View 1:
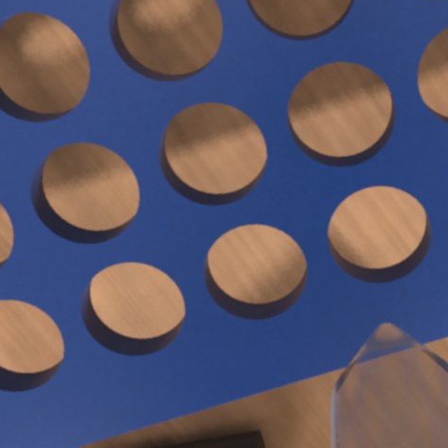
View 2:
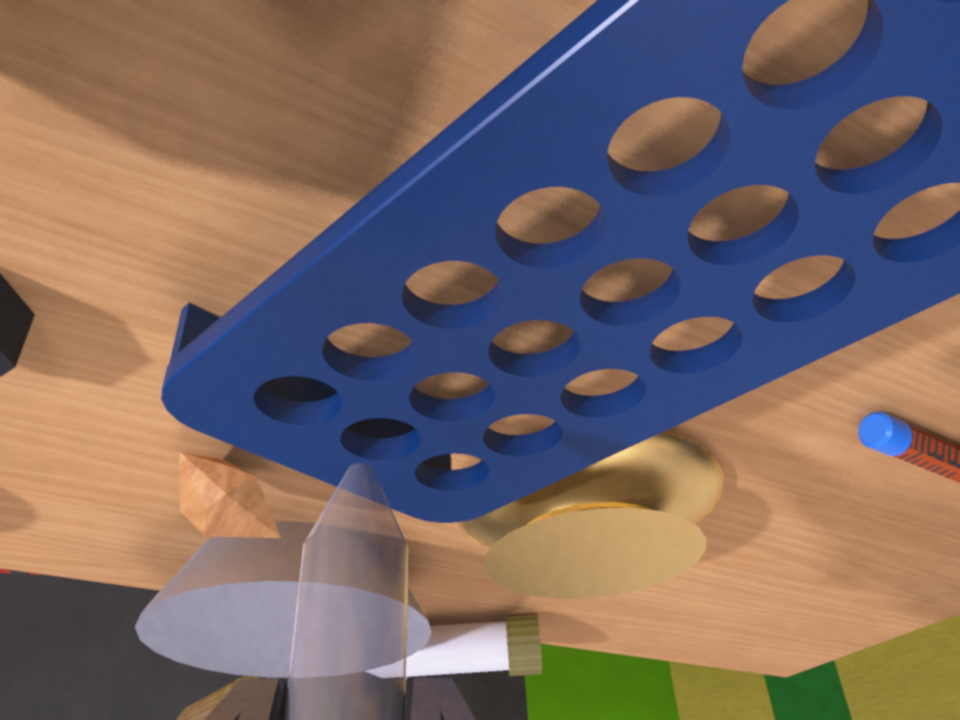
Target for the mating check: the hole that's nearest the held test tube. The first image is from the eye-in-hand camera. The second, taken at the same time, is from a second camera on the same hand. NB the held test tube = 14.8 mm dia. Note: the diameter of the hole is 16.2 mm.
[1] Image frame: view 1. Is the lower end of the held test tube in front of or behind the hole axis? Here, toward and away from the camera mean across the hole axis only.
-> behind
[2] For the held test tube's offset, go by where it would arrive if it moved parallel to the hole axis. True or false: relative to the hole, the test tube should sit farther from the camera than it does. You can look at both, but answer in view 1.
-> False
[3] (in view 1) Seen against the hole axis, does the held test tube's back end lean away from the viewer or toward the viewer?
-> away
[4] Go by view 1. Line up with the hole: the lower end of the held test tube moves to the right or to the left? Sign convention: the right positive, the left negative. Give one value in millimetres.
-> 1.9
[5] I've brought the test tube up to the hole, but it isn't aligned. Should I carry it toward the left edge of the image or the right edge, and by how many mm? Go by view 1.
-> The right edge, 1.9 mm
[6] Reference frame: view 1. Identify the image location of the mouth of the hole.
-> (379, 235)
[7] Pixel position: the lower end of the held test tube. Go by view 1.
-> (387, 336)
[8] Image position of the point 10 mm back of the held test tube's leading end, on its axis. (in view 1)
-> (395, 386)
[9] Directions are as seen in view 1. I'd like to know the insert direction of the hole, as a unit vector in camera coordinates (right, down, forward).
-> [-0.04, -0.24, 0.97]
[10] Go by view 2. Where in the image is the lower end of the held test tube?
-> (361, 469)
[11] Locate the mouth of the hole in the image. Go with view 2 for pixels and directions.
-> (369, 353)
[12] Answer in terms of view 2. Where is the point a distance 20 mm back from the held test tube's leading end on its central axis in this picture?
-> (353, 595)
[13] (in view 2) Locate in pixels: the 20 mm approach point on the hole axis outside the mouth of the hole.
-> (365, 453)
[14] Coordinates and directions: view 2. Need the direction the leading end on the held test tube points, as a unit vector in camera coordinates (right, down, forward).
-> [-0.04, -0.77, 0.64]
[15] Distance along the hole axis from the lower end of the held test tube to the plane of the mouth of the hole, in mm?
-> 24.8 mm
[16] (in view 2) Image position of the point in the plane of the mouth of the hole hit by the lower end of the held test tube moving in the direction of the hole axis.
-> (366, 341)
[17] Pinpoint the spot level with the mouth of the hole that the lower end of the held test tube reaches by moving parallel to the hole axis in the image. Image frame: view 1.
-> (370, 253)
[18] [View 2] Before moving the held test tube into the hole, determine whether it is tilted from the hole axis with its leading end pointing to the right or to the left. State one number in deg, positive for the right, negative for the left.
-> 1
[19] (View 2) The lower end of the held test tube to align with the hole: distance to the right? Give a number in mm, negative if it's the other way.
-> 0.5
